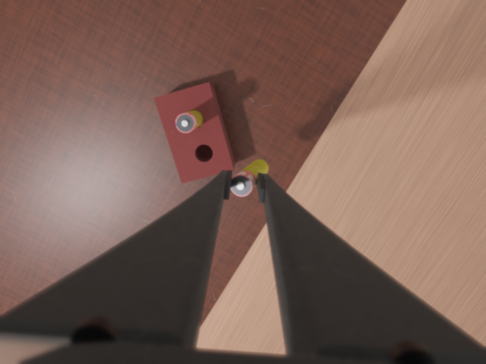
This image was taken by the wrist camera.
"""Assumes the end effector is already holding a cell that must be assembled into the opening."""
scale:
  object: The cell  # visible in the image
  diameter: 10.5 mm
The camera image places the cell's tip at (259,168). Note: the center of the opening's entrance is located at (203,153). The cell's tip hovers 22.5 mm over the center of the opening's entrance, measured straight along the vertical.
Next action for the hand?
Swing the cell's back end 13.0 degrees right, pivoting on its tip. Move the cell 34.7 mm left and 4.7 mm toward the top of the picture. Then push it straight in.

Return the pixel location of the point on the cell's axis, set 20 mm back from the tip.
(252,175)

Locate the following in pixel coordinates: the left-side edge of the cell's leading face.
(251,167)

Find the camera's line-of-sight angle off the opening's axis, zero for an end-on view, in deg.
12.1 degrees

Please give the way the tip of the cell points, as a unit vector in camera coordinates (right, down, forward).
[0.24, -0.22, 0.95]

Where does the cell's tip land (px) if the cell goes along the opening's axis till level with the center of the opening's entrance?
(258,160)
